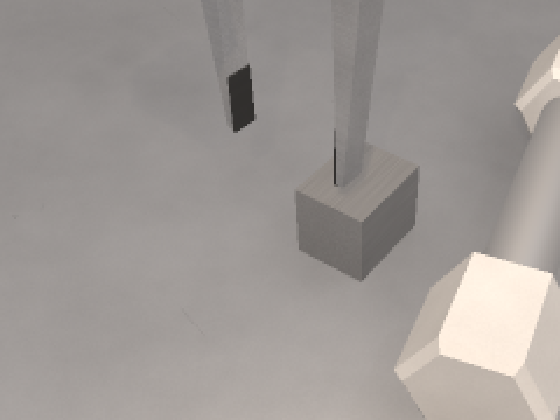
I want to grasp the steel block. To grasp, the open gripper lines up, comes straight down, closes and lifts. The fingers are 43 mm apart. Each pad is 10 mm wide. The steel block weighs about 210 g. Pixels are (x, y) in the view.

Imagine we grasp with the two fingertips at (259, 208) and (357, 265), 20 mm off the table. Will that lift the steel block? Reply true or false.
false
